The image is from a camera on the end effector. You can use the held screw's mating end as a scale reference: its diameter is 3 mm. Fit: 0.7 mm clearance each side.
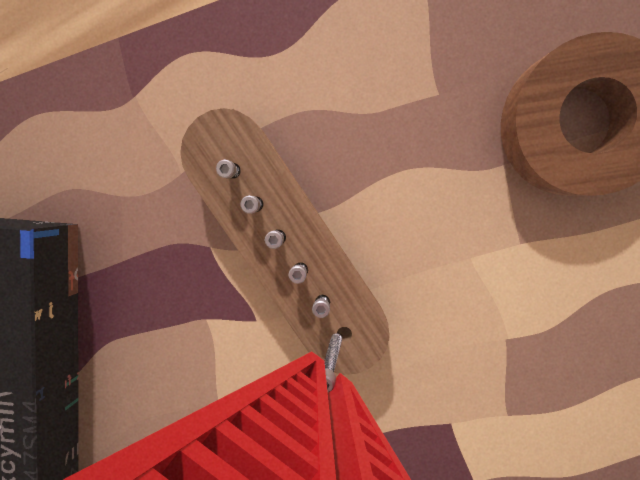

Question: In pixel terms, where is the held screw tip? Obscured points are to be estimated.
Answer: (336, 338)
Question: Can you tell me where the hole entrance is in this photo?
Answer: (344, 334)
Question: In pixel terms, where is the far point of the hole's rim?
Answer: (344, 341)
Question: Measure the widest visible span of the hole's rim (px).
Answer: 15
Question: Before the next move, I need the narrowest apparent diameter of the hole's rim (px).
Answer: 15
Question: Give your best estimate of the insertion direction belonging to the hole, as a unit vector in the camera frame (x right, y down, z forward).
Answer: [0.07, -0.11, 0.99]
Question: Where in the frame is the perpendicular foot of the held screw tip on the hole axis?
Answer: (344, 343)
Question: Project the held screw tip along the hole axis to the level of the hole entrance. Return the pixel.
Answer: (337, 329)
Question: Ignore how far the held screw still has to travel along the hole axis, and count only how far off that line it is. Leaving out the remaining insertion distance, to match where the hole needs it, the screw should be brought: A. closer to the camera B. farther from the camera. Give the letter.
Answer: B
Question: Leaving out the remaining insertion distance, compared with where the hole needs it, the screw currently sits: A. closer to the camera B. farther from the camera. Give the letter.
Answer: A
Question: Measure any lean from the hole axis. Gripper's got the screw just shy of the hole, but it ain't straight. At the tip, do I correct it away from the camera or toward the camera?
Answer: Away
